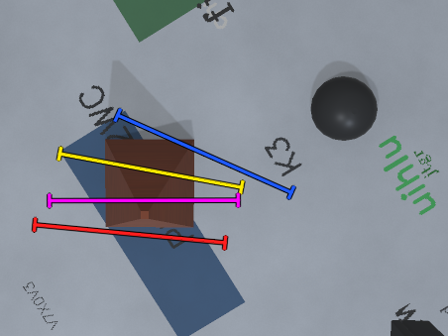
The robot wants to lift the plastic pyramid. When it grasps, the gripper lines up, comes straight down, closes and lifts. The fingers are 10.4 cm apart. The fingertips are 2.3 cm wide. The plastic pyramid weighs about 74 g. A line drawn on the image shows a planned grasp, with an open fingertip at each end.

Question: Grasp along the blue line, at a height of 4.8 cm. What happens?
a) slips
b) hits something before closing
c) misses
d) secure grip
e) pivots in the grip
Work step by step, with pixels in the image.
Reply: Open fingertips: (117, 115) and (291, 192)
Way in: clear.
Between the pads: nothing. They close 1.3 cm to the side of it.
Answer: c
